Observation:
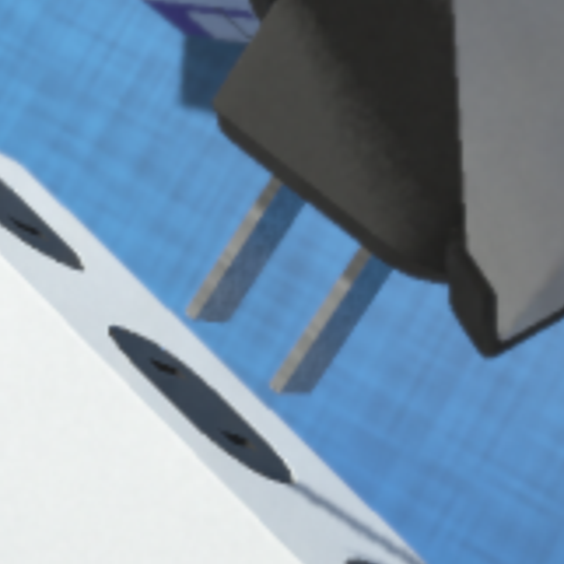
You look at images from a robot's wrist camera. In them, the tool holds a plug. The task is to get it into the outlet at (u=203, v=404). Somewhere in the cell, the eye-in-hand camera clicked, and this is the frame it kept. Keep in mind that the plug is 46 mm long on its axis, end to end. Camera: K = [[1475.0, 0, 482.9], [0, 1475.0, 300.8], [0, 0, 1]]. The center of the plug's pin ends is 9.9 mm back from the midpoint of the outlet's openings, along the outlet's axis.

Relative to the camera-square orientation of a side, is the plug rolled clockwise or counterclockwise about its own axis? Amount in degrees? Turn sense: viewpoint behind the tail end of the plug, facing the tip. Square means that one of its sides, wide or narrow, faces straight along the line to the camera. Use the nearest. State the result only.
28° clockwise
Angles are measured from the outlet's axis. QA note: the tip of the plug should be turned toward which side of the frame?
Left
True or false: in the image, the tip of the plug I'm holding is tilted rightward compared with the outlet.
True
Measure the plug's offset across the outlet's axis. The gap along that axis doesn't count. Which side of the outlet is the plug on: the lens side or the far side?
the lens side
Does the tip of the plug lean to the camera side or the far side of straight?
It leans to the far side, by 8°.
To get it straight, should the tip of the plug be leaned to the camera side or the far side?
Lean it 8° to the camera side.
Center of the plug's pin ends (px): (246, 355)
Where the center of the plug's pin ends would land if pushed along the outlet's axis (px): (183, 427)
